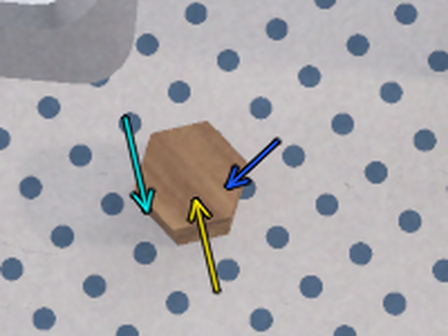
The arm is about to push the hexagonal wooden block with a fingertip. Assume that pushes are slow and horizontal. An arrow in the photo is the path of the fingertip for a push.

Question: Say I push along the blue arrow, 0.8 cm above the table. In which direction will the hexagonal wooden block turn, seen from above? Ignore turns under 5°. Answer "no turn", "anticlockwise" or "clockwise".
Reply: clockwise
